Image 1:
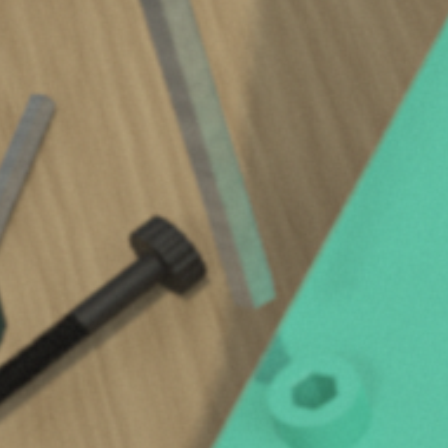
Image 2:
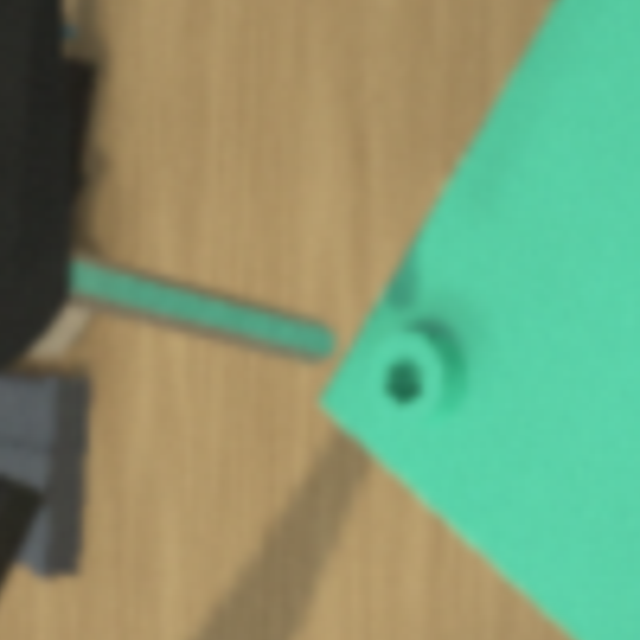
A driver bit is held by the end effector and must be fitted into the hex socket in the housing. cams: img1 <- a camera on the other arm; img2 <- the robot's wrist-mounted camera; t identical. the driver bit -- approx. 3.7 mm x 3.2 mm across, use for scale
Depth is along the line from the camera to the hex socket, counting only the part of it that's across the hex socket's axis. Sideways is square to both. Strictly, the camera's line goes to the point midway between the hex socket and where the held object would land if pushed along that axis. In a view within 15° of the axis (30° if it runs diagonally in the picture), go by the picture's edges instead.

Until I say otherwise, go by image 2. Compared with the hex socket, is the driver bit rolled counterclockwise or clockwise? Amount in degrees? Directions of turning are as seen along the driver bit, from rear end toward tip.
Clockwise, 1°
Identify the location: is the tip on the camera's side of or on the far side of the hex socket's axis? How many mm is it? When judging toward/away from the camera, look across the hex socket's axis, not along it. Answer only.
Far side, 1.8 mm
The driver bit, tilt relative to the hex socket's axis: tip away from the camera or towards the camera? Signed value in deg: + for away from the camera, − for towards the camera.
3
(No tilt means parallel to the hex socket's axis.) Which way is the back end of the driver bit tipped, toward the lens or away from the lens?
Toward the lens
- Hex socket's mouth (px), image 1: (313, 390)
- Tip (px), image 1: (254, 295)
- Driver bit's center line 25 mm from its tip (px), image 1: (179, 47)
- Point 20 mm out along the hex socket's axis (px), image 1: (251, 234)
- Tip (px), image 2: (320, 343)
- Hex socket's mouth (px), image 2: (403, 380)
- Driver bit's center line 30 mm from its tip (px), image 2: (105, 287)
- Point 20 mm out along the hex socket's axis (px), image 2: (269, 378)
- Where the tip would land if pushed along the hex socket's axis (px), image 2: (387, 346)
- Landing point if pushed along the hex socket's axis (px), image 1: (286, 373)
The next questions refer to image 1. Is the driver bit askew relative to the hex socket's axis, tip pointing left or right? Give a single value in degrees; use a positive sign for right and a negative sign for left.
-4
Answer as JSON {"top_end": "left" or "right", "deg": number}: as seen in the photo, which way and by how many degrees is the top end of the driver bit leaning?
{"top_end": "right", "deg": 4}
